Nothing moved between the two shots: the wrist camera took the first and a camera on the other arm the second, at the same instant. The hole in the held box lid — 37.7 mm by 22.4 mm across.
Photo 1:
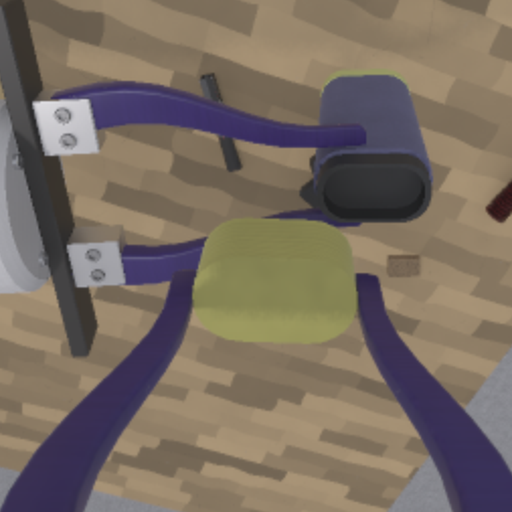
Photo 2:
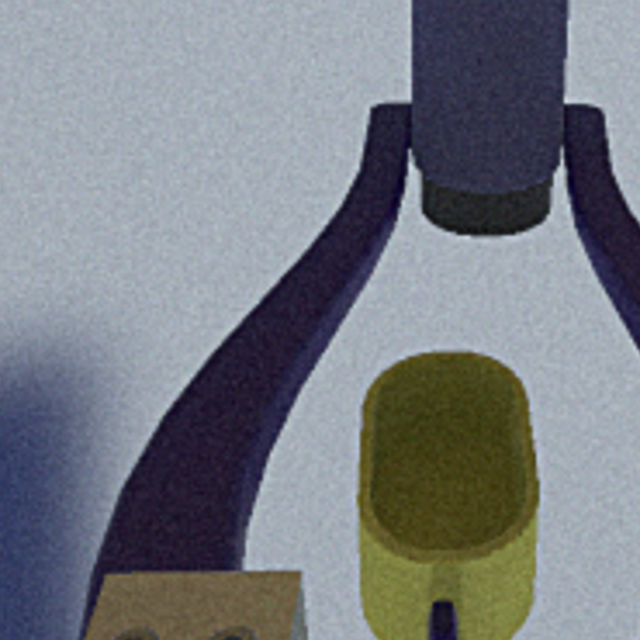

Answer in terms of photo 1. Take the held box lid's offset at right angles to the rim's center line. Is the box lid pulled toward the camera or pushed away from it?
pushed
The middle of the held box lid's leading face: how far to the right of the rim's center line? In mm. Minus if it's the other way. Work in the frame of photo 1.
-27.4
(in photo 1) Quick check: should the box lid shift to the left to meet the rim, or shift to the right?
It should shift to the right.
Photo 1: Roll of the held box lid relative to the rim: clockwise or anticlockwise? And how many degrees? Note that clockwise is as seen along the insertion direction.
4 deg clockwise
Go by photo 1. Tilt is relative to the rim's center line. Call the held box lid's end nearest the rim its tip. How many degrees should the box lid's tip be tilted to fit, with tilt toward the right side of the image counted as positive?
3°
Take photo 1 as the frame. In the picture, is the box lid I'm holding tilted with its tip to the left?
Yes
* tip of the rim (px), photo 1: (373, 194)
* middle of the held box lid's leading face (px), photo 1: (278, 259)
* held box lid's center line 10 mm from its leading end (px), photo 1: (276, 279)
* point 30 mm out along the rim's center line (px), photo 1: (378, 243)
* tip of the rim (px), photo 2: (486, 176)
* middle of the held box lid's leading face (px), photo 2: (447, 444)
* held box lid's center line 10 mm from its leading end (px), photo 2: (447, 493)
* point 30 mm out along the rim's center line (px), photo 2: (483, 327)
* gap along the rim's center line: 30.1 mm
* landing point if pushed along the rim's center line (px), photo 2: (448, 274)
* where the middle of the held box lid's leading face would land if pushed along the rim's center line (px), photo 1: (286, 208)
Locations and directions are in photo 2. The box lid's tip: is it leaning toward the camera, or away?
toward
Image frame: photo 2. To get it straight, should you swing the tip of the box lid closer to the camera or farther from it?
farther
